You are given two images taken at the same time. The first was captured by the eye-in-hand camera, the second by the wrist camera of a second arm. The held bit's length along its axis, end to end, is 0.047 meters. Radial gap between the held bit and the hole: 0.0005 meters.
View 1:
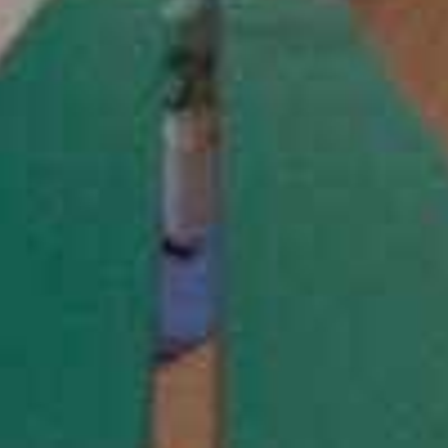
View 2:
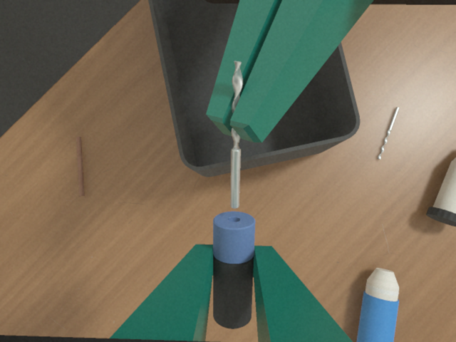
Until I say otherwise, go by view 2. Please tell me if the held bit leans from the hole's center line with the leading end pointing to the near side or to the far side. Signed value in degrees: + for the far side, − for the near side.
+10
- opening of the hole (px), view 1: (181, 230)
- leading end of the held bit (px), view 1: (188, 223)
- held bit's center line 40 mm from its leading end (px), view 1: (191, 16)
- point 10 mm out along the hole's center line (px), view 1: (197, 212)
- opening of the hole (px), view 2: (234, 219)
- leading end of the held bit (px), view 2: (234, 206)
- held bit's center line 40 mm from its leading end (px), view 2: (237, 88)
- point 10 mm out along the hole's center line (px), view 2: (234, 192)
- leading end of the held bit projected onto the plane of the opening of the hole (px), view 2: (234, 219)
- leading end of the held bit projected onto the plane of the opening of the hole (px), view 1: (181, 231)
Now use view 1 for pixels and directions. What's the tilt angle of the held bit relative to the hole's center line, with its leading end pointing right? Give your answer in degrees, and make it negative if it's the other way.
+6
